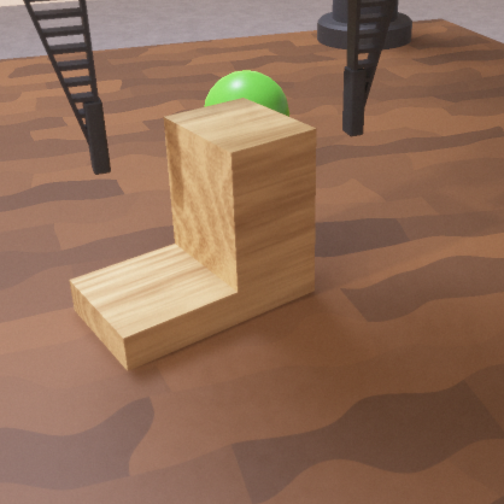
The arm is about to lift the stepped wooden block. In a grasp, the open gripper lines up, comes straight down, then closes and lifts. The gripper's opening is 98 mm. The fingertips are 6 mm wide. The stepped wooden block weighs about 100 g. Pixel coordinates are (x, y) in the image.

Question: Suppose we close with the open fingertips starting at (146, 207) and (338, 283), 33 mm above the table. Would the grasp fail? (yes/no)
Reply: yes
